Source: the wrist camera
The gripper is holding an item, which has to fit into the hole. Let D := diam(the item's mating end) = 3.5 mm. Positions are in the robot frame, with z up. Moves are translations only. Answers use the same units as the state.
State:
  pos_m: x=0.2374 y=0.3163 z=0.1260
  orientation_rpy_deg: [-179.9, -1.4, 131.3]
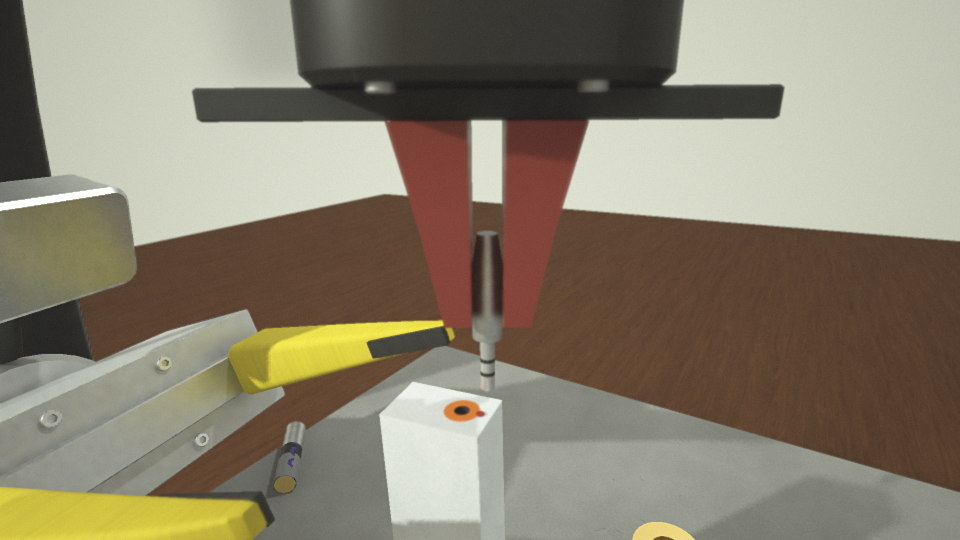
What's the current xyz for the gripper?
x=0.2374 y=0.3163 z=0.1260

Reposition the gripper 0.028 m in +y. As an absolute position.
x=0.2374 y=0.3443 z=0.1260

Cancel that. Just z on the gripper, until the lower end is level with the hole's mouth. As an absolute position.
x=0.2374 y=0.3163 z=0.1239

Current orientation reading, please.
[-179.9, -1.4, 131.3]
